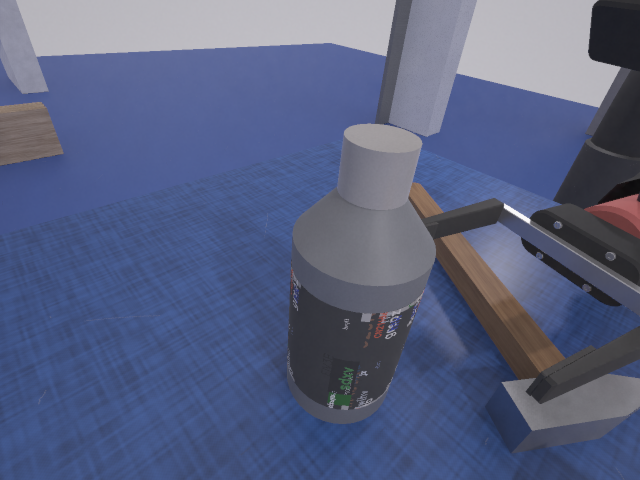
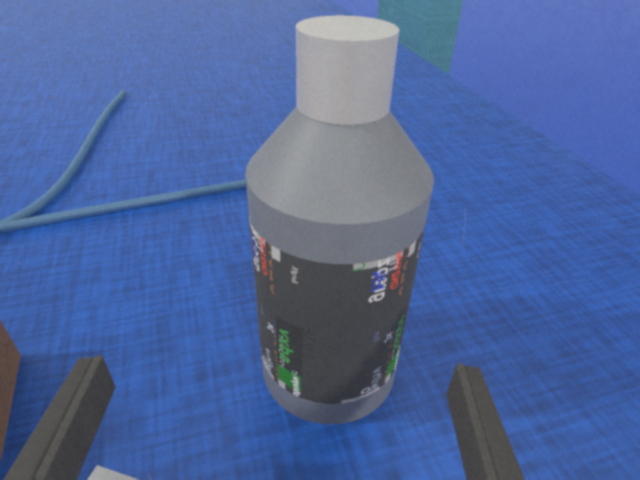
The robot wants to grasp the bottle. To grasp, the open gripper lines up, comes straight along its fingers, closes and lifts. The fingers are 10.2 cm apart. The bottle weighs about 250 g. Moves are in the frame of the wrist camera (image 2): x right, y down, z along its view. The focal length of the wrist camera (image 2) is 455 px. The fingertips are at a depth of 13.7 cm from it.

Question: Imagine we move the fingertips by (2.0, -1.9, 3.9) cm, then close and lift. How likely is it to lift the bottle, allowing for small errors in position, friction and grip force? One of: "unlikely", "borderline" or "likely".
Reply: likely

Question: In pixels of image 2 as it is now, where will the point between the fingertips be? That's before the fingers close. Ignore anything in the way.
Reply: (340, 294)

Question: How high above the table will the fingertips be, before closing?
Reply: 5.2 cm

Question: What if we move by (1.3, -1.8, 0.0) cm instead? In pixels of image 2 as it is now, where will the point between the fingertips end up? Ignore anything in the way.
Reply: (323, 315)

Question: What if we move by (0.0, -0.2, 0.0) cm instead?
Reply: (280, 367)
